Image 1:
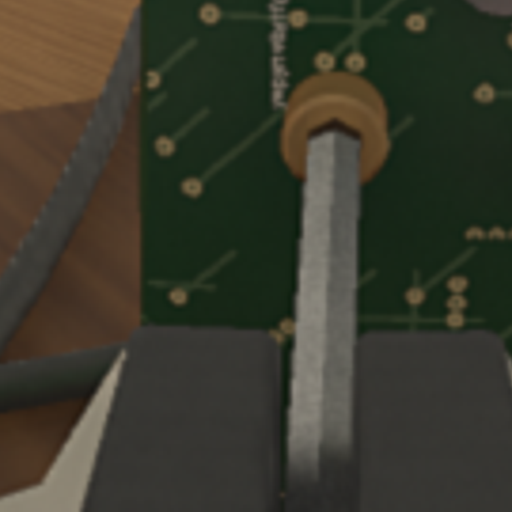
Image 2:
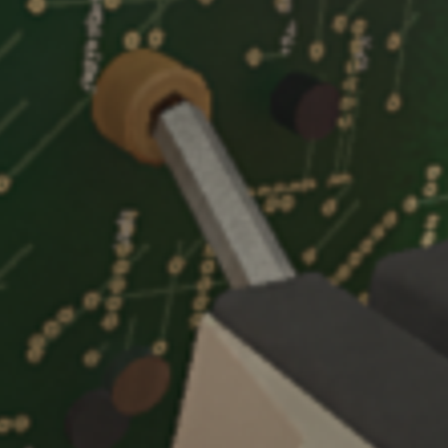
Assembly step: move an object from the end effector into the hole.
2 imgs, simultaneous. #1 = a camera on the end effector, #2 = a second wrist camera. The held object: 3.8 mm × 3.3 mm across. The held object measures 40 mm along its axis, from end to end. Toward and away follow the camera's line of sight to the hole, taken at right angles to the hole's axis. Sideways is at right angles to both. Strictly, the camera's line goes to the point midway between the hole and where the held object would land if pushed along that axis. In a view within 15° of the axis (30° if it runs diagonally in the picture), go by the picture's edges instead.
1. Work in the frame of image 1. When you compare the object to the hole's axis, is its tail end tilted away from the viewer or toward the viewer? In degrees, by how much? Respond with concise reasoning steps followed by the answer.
Leading end at (334,148)
20 mm back along its center line: (322,395)
If it were straight, that would be at (329,283)
The difference has a component of 127.7 px away from the viewer
At about 15.5 px/mm, that's 127.7 / 15.5 = 8.2 mm
Its tail end leans asin(8.2 / 20) = 24° that way, so its leading end points toward the viewer
Answer: 24° away
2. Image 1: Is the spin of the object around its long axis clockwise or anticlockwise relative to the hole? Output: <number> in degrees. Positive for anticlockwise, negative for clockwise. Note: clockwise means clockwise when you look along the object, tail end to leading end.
1
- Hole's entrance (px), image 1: (334,145)
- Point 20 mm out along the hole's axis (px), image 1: (329,277)
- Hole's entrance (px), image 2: (170,118)
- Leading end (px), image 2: (176,120)
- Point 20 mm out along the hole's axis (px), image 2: (329,217)
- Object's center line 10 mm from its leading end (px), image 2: (232,222)
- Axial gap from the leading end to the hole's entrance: 0.8 mm
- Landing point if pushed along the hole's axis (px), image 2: (170,117)
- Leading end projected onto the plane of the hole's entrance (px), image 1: (334,144)
